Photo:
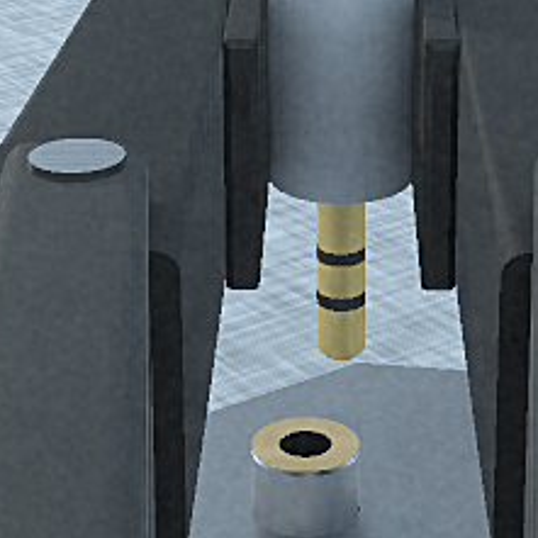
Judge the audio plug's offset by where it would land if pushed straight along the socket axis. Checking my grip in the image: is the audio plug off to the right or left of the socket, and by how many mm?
Right, 2.7 mm
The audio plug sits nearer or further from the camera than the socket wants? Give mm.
Nearer, 3.4 mm.
